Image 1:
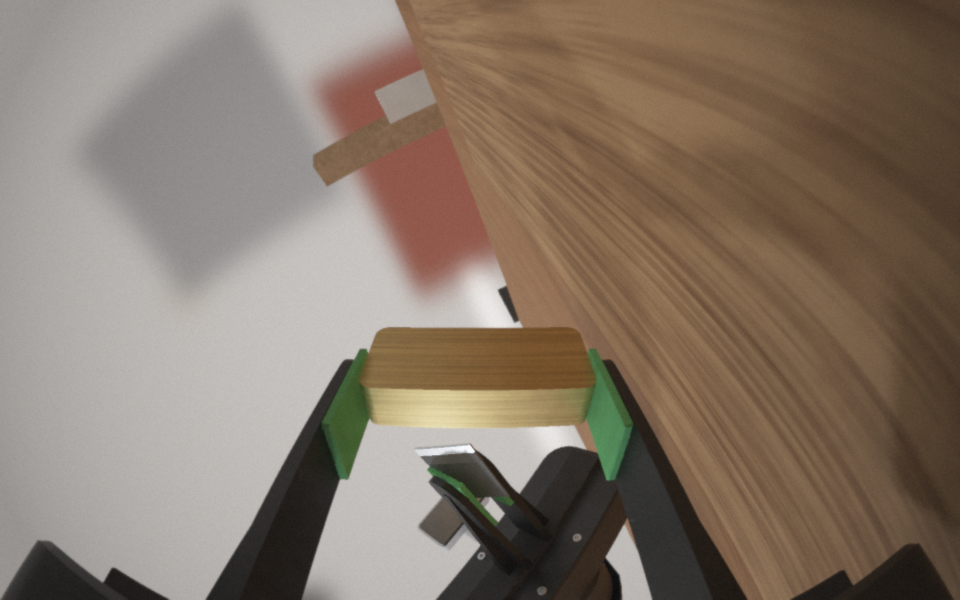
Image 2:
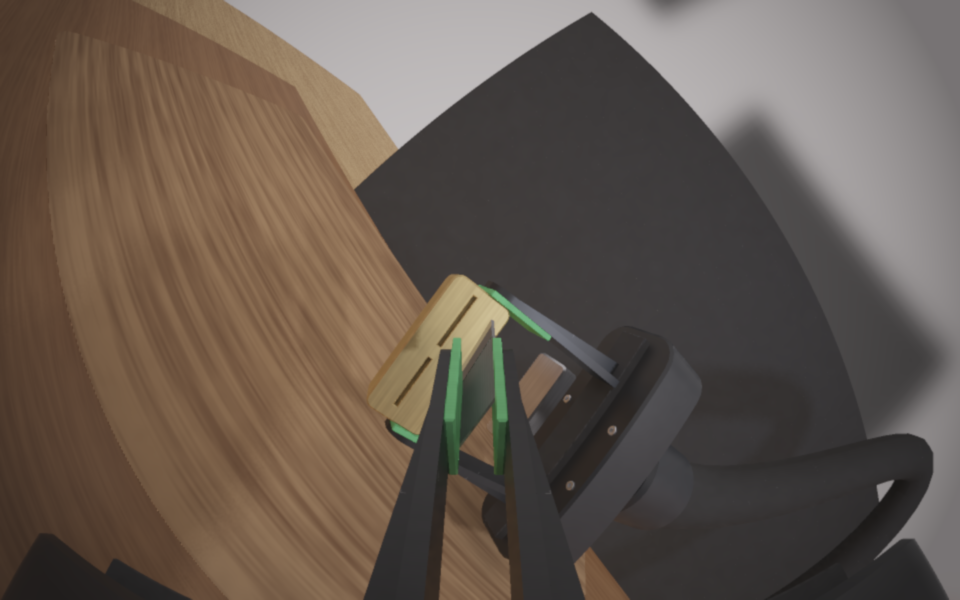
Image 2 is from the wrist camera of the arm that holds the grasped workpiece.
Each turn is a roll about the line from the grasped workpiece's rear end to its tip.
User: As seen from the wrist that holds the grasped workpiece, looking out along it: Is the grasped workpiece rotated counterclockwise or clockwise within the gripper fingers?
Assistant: Clockwise
